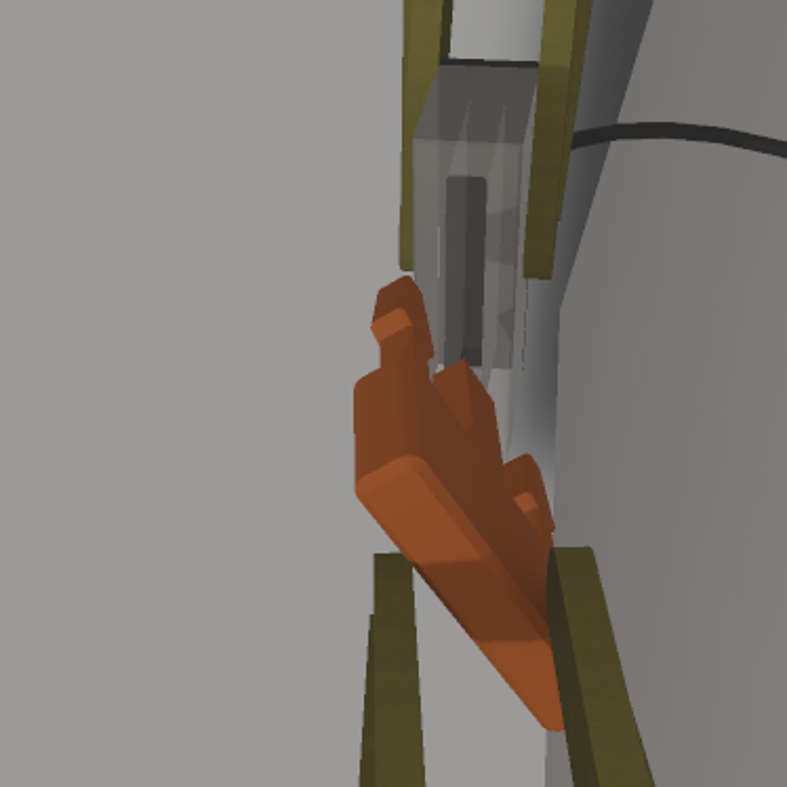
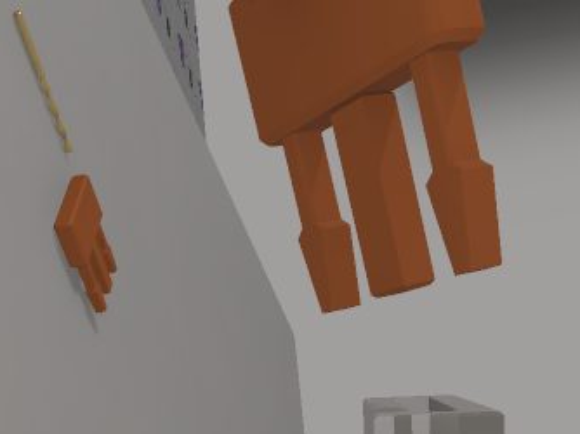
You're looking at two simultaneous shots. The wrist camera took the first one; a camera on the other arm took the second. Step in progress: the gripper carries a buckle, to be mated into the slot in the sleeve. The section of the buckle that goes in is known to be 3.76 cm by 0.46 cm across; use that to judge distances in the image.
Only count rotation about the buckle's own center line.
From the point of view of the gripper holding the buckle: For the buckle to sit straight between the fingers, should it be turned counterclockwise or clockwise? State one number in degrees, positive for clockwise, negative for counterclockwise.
31
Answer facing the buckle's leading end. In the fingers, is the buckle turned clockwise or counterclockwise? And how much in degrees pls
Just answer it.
clockwise, 31 degrees
